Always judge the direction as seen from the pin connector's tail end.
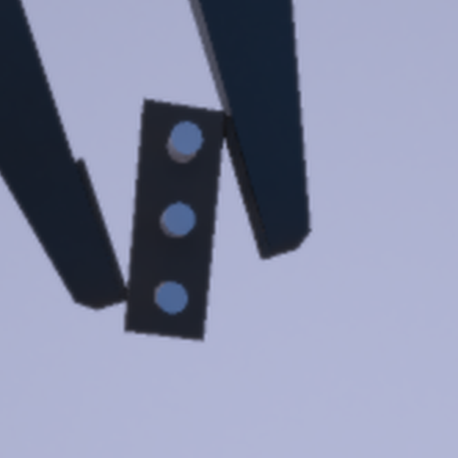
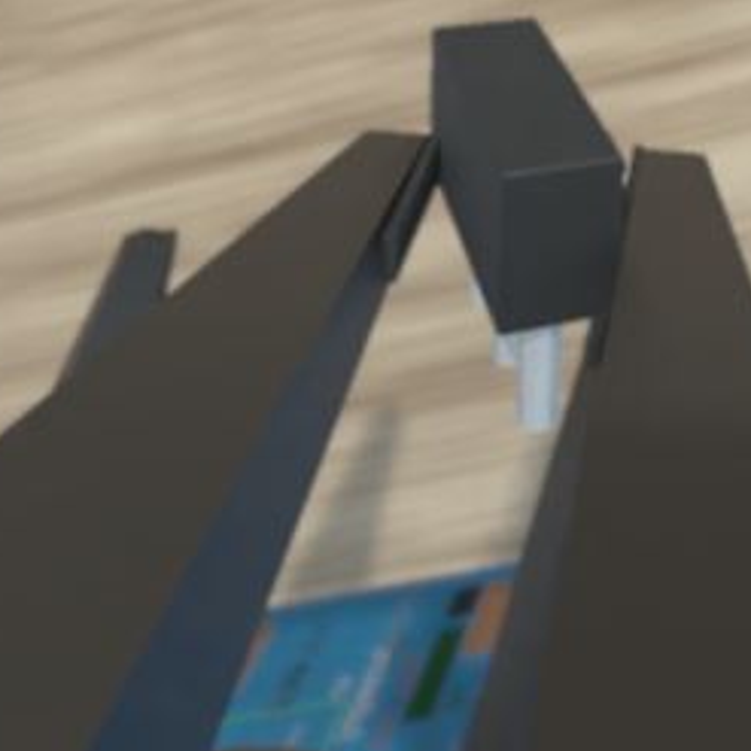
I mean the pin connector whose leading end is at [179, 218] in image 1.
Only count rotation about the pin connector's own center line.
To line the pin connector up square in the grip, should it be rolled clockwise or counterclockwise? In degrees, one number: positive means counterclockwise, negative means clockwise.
-24
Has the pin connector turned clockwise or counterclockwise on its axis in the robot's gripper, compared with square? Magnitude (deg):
Counterclockwise, 24 degrees
